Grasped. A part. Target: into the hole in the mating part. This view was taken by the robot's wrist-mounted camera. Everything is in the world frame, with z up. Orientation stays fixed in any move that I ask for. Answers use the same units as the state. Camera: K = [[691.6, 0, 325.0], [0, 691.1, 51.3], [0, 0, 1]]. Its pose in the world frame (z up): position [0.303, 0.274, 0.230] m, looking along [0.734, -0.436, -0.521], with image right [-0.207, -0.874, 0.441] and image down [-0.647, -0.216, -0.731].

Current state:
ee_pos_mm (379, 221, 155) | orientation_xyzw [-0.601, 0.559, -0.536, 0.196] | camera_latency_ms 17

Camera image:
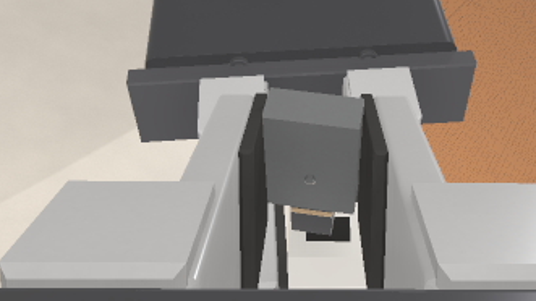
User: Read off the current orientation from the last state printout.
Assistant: [-0.601, 0.559, -0.536, 0.196]
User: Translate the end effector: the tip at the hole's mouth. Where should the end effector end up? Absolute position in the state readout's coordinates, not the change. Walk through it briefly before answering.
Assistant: Now at (379, 221, 155)
Move by (0, -3, -1)
x: 379 + 0 = 379
y: 221 - 3 = 218
z: 155 - 1 = 154
=> (379, 218, 154)
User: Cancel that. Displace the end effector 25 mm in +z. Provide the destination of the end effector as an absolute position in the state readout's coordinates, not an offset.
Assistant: (379, 221, 180)
